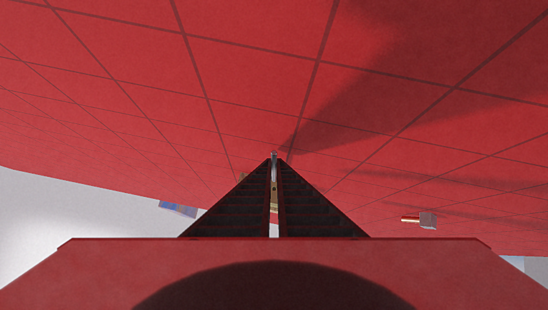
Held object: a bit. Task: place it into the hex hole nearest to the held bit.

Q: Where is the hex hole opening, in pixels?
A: [274, 188]

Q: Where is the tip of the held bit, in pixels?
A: [273, 180]

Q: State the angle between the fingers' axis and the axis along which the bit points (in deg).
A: 27.8°

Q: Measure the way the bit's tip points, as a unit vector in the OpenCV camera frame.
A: [0.00, 0.30, 0.95]

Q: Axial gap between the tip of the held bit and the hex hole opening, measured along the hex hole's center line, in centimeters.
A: Unclear when looking along the axis: roughly 2.20 to 4.90 cm. A look from the side would settle it.

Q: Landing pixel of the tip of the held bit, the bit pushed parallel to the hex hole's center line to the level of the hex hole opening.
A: [273, 189]

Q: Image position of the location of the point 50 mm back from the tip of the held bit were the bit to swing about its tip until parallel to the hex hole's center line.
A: [273, 161]

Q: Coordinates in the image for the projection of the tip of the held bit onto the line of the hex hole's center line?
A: [274, 178]

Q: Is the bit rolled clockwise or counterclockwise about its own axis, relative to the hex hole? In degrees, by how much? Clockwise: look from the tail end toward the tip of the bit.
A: Unclear from this view: somewhere between 9.0° clockwise and 51.0° counterclockwise. A closer look or another angle would help.

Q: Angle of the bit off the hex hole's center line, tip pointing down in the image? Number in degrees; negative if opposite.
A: 0.0

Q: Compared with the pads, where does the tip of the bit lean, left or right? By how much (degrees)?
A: 0.0°

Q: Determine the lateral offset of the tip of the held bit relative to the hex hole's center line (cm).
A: 0.10 cm
